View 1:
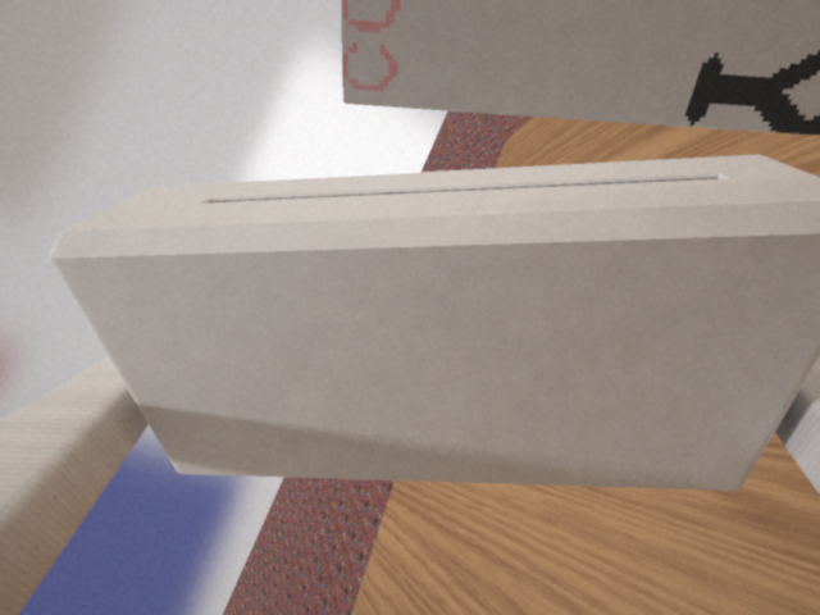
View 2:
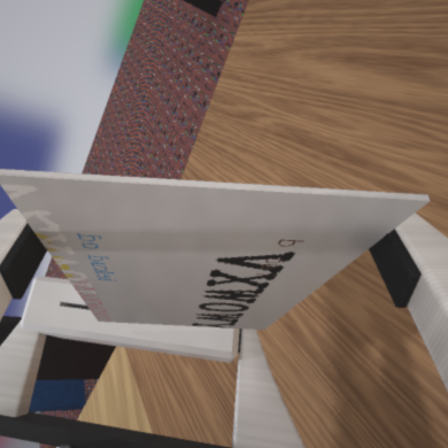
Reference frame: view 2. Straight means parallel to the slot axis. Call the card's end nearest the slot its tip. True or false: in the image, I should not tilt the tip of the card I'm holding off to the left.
True

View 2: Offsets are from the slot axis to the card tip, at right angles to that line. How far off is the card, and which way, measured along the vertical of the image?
5 mm toward the bottom

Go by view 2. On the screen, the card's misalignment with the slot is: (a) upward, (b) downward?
(b) downward

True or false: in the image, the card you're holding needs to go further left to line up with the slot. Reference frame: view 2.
True

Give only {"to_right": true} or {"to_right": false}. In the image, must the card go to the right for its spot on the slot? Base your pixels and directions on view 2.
{"to_right": false}

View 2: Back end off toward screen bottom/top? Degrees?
Toward screen top, 4°

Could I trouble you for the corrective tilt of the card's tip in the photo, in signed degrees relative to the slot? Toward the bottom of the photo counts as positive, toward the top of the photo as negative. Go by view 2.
-4°

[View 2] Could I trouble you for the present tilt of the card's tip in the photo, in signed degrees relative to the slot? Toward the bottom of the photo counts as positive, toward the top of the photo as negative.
+4°

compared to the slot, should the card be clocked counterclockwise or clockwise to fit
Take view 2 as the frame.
clockwise

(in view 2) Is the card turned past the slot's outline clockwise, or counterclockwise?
counterclockwise
